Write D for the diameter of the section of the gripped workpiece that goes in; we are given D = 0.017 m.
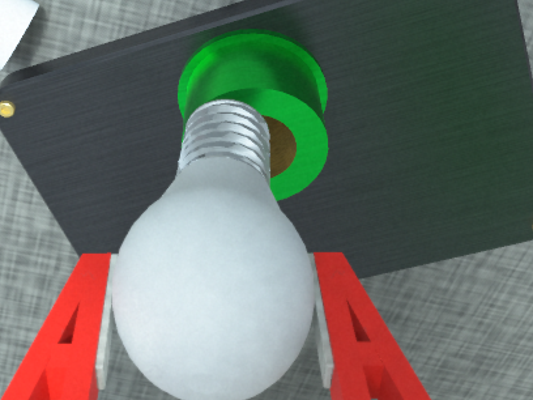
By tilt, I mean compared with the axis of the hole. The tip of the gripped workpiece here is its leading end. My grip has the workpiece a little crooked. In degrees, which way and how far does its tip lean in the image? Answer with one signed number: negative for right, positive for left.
-3°
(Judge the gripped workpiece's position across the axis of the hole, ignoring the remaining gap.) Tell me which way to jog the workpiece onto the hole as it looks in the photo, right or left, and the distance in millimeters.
Right, 5.5 millimeters
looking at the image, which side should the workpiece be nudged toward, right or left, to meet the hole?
right
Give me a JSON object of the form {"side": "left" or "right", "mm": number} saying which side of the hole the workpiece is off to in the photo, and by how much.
{"side": "left", "mm": 5.5}
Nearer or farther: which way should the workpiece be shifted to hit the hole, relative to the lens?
Farther
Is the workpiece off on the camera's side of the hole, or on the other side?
the camera's side
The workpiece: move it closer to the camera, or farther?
Farther
